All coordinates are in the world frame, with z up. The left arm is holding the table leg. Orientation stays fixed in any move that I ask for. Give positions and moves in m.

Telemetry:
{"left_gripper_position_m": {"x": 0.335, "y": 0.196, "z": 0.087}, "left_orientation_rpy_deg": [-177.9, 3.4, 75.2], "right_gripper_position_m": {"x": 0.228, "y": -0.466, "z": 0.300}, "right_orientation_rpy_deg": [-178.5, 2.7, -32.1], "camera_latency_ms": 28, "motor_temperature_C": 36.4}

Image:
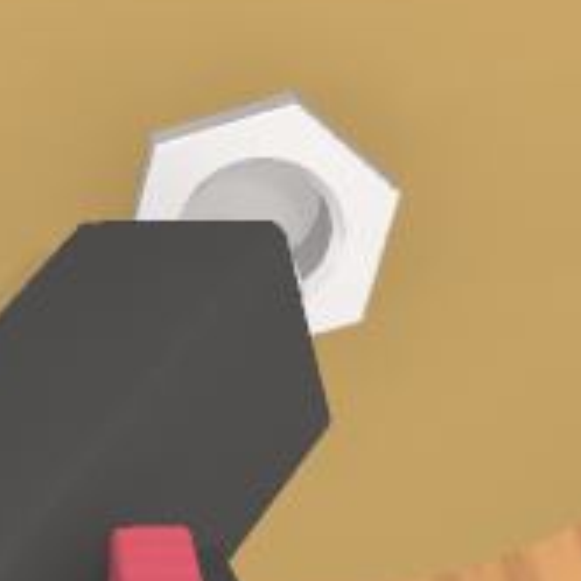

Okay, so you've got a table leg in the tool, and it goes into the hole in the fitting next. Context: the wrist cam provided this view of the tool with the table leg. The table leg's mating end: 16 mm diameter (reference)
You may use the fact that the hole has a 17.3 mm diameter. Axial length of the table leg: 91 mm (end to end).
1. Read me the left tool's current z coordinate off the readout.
0.087
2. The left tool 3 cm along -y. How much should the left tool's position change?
{"x": 0.000, "y": -0.030, "z": 0.000}
